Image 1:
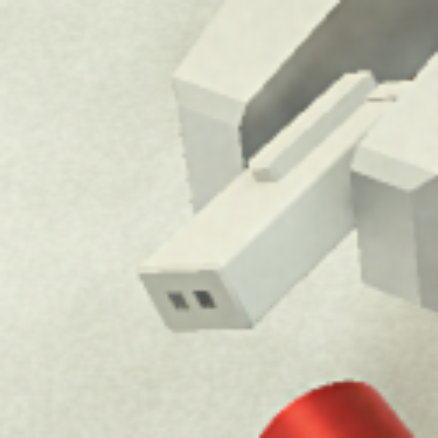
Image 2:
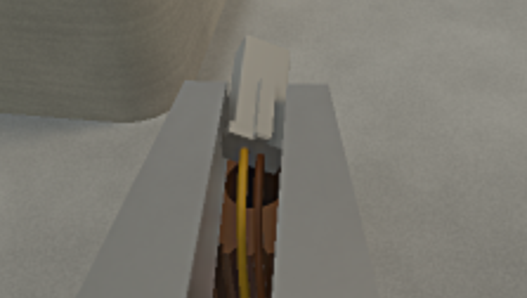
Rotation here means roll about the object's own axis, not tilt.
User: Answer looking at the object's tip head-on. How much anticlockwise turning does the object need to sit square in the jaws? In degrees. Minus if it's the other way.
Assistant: -25
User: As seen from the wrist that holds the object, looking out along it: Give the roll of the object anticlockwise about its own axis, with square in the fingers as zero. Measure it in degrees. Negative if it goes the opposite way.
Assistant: -25
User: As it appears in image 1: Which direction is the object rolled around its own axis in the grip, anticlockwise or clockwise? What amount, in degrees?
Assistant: 25° anticlockwise
